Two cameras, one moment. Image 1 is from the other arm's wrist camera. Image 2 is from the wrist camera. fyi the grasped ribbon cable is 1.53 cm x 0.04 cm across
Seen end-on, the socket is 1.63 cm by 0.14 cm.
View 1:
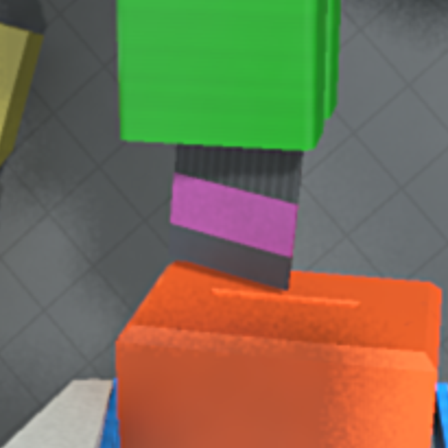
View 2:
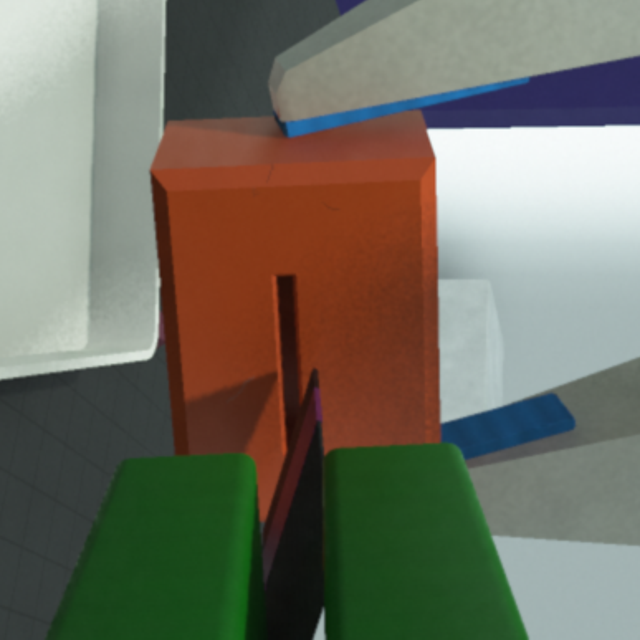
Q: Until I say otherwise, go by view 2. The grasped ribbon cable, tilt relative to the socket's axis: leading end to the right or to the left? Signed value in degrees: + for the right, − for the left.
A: -1
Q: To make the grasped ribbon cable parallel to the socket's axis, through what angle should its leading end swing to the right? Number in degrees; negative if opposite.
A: 1
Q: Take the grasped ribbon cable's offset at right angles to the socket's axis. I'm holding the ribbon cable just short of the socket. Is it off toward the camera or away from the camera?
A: It's off away from the camera.
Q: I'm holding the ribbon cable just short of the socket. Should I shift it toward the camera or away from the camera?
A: I should shift it toward the camera.
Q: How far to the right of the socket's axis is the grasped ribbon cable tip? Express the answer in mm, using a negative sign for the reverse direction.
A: 0.2
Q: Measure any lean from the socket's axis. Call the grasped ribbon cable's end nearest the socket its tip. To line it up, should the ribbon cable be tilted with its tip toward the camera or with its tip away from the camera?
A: Tilt it 4° with its tip toward the camera.
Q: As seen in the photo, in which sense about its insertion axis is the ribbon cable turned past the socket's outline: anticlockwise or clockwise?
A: clockwise
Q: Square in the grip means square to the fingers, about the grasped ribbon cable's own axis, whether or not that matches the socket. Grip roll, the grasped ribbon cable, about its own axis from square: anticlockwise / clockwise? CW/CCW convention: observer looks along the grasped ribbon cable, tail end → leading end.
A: clockwise
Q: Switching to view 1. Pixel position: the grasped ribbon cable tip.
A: (227, 272)
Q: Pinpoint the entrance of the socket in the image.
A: (284, 298)
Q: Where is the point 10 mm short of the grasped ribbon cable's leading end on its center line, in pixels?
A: (234, 187)
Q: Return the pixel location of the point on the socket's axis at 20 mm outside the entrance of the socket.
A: (291, 123)
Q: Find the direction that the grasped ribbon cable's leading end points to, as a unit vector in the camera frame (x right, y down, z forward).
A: [-0.10, 0.95, 0.30]
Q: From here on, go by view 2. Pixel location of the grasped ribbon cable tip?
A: (289, 450)
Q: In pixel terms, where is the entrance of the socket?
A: (289, 366)
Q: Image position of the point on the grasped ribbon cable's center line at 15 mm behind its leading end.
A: (292, 545)
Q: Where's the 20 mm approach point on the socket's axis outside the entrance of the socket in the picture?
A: (286, 498)
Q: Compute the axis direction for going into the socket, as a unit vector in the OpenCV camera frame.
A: [-0.05, -0.30, 0.95]
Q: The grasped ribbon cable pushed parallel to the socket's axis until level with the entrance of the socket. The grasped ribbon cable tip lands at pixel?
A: (290, 436)
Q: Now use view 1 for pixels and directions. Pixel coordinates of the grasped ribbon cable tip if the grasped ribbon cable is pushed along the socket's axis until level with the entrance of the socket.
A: (226, 292)
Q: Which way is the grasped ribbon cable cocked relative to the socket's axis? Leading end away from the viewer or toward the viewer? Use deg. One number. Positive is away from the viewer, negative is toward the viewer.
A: 2
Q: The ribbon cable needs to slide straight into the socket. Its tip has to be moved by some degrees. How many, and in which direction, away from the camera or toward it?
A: 2 degrees, toward the camera.
